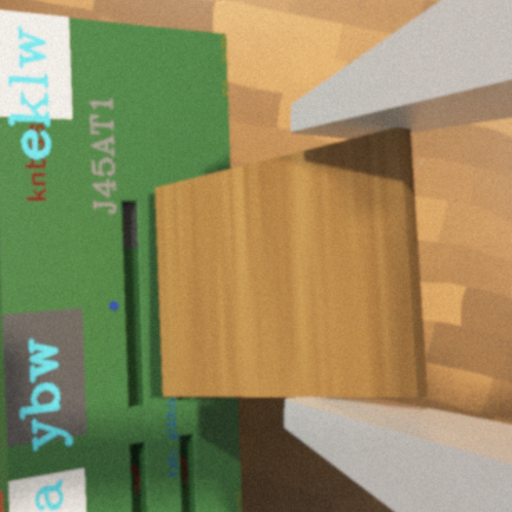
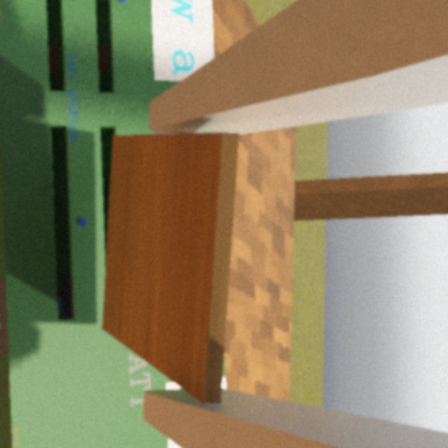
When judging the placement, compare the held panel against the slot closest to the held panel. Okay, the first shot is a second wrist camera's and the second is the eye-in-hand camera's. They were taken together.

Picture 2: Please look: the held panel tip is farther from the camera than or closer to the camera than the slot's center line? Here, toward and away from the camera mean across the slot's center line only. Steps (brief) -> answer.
Picture 2: tip at (113, 233), slot at (111, 221)
Picture 1: tip at (164, 291), slot at (133, 304)
Let g be the gap along the axis, d the offset away from picture 2's camera, and s the offset downward in picture 2
s ≈ 3.0 mm
In picture 2 it looks 0.4 mm out along the axis: 0.4 g + 0.92 d - 0.01 s = 0.4
In picture 1 it looks 6.5 mm out along the axis: 0.47 g - 0.87 d - 0.15 s = 6.5
Solving: g = 8.7 mm, d = -3.3 mm
Answer: Closer

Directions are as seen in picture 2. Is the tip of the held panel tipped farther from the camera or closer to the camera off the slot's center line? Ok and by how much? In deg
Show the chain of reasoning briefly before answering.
Tip at (113, 233)
50 mm back along its center line: (183, 257)
If it were straight, that would be at (219, 228)
The difference has a component of 35.4 px closer to the camera
At about 4.67 px/mm, that's 35.4 / 4.67 = 7.6 mm
Its tail end leans asin(7.6 / 50) = 9° that way, so its tip points farther from the camera
Answer: Farther, 9°

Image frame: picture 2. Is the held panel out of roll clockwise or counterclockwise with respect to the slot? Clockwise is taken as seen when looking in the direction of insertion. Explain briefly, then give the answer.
Across its tip, its midline runs from (108, 329) to (119, 135)
Matched to the slot, that would run from (114, 328) to (113, 135)
So it's rolled about 4° clockwise
Answer: Clockwise

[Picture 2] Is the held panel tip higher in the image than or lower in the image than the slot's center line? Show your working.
Tip at (113, 233), slot at (111, 221)
Gap along the axis ≈ 8.8 mm
Pushed straight in, it lands at (99, 233)
Its miss has a component of 12.1 px down in the image
Scale that way ≈ 4.07 px/mm
Offset = 12.1 / 4.07 = 3.0 mm
Answer: Lower

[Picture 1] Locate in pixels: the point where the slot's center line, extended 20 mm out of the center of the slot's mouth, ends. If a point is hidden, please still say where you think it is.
(177, 308)

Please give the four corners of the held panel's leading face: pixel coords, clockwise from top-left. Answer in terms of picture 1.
(154, 187), (166, 189), (174, 395), (162, 396)

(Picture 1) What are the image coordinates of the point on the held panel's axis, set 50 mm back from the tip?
(330, 270)

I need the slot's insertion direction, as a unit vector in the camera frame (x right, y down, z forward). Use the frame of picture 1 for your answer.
[-0.57, 0.00, 0.82]

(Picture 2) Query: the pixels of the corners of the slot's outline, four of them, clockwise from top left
(100, 126), (114, 126), (121, 314), (107, 315)

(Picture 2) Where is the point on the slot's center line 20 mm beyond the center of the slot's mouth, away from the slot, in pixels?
(146, 218)

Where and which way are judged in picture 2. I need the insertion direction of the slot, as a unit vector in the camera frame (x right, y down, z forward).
[-0.40, 0.00, 0.91]

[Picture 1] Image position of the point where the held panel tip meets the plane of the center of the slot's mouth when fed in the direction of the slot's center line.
(145, 289)

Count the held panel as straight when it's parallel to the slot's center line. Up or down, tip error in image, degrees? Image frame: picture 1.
Down 7°

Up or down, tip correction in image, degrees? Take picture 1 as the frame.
Up 7°

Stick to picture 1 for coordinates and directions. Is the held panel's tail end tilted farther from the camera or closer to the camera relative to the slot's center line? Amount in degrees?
Farther, 8°

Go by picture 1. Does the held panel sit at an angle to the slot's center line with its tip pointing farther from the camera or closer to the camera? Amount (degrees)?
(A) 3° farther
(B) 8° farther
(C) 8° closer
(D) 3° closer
C
